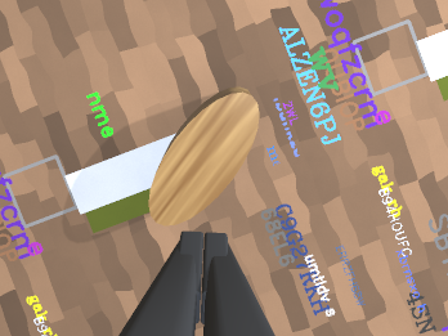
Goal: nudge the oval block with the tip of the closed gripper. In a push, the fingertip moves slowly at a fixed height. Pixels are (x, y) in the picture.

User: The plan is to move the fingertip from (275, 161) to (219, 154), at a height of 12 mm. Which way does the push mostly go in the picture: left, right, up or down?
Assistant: left

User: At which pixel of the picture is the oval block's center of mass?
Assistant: (204, 152)

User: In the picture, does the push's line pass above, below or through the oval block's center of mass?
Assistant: Through it

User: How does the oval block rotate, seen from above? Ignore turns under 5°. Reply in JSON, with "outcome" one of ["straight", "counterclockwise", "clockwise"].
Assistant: {"outcome": "straight"}
